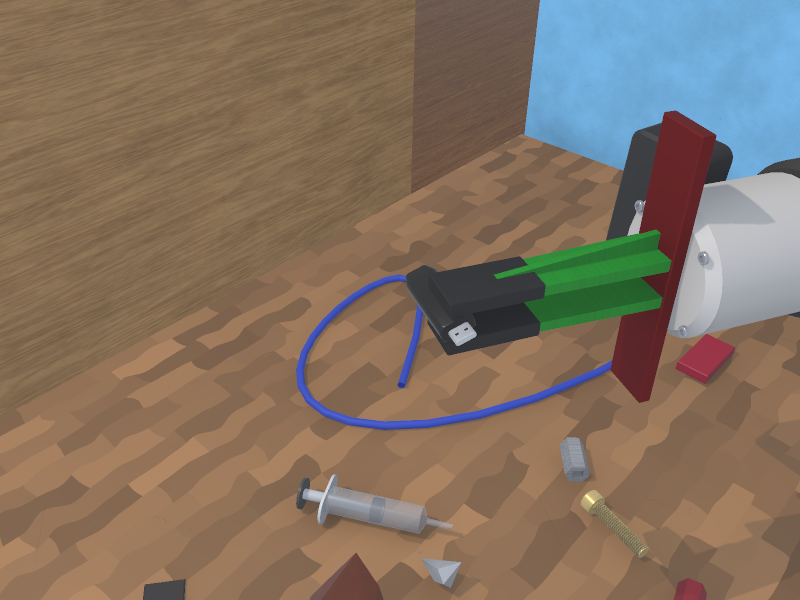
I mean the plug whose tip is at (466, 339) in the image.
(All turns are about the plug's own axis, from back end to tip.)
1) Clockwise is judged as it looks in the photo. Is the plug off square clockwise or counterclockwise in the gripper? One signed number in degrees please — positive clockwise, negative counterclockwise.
-20
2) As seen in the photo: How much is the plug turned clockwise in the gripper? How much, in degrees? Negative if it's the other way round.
-20
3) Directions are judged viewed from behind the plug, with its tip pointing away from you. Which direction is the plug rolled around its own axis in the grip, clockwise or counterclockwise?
clockwise
